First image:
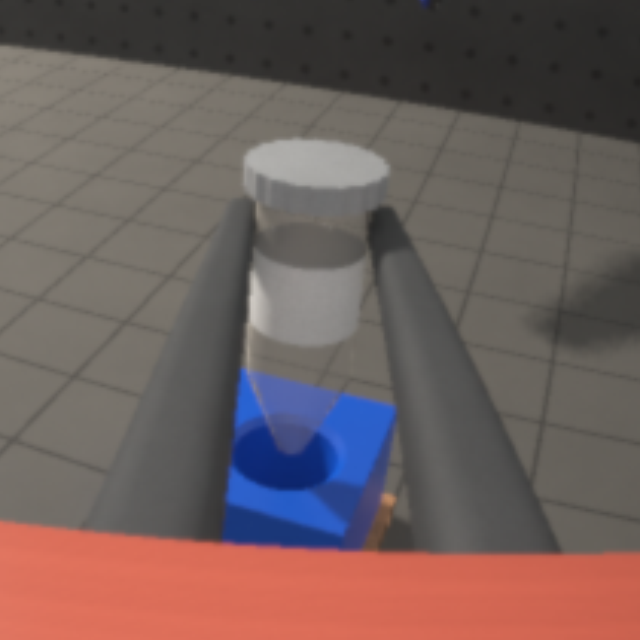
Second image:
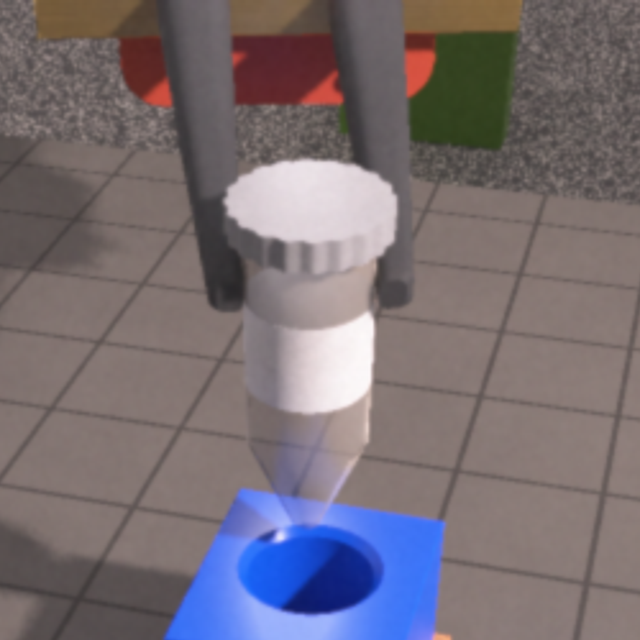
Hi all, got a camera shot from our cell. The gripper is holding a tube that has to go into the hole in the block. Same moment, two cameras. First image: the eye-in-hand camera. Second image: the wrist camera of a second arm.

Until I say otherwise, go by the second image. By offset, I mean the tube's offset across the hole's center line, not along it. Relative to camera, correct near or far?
Near
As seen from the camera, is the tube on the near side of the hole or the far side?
far
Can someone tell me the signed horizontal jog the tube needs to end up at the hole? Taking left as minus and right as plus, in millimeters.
+1.1 mm
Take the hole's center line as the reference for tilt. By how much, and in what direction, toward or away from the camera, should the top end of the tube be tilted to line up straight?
3° away from the camera
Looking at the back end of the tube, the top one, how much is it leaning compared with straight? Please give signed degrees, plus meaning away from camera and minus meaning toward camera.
-3°
